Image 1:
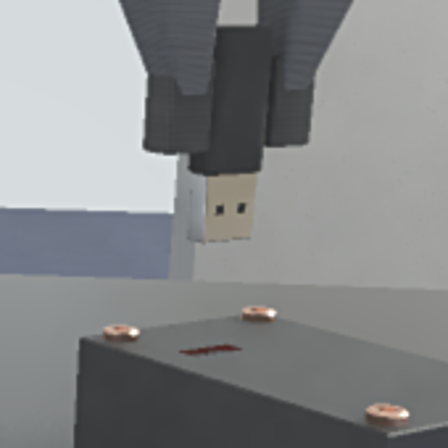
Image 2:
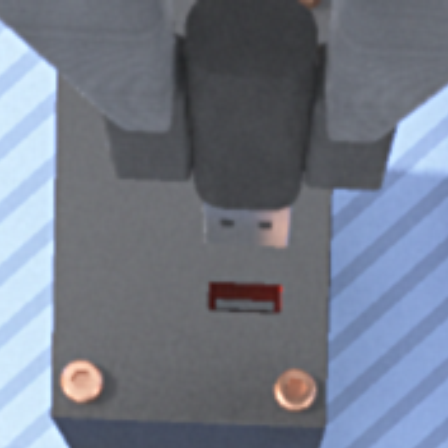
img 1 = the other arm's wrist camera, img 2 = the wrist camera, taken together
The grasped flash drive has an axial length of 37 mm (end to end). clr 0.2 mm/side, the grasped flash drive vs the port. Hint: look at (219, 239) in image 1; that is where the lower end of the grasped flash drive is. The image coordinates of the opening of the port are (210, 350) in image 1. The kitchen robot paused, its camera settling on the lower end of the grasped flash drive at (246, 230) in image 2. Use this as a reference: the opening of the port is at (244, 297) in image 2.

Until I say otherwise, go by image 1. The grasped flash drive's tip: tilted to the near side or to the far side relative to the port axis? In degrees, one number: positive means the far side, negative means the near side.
0

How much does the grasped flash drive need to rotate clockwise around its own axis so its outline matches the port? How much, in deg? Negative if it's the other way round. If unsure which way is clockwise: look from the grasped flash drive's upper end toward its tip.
0

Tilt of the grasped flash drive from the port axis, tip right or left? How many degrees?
0 degrees

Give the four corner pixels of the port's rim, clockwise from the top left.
(176, 351), (226, 344), (244, 349), (194, 357)

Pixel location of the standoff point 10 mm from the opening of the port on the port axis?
(215, 296)

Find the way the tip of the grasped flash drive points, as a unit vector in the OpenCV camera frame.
[-0.02, 0.94, 0.33]

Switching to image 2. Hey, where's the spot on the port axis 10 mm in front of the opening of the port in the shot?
(245, 266)

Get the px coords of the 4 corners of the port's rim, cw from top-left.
(208, 281), (282, 284), (281, 313), (207, 310)

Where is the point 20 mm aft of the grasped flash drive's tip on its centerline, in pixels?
(248, 140)

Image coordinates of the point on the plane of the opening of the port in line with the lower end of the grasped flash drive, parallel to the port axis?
(244, 297)

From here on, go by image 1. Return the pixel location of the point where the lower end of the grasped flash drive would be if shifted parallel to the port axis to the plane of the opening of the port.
(210, 350)

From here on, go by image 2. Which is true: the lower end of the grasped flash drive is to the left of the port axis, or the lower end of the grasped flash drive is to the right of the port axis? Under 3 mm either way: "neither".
neither
